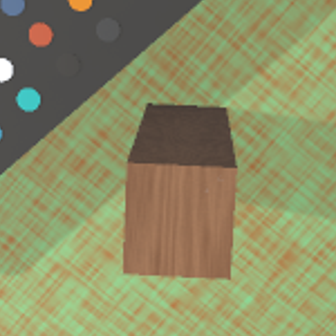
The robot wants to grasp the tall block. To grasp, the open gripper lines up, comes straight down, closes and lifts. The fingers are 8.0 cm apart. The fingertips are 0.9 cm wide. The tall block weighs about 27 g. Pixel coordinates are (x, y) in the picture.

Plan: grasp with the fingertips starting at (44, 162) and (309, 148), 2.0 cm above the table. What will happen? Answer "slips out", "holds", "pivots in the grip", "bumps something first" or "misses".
holds
